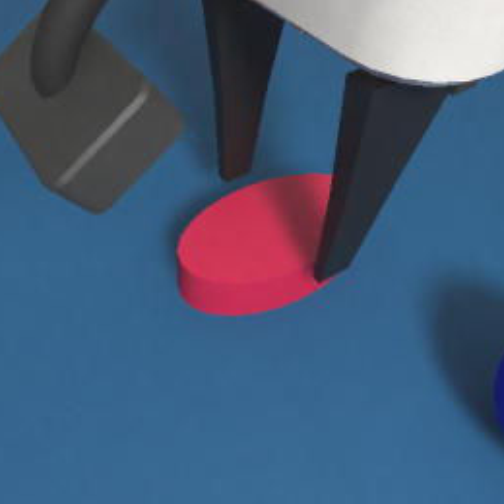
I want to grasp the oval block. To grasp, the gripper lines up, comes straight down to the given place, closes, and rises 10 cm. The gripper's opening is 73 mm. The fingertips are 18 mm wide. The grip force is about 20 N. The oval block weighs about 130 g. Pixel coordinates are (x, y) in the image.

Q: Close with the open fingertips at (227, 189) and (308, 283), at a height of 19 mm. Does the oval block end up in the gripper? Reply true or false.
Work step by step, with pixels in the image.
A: Way in: clear.
The fingers overlap it by 8 mm from their tips.
Width at the pads: 59 mm
Once gripped, the pads press on it head-on.
Weight: about 130 g
Center of mass: (273, 240), 5 mm horizontally from the middle of where it's gripped
The pads can hold that.
Answer: true
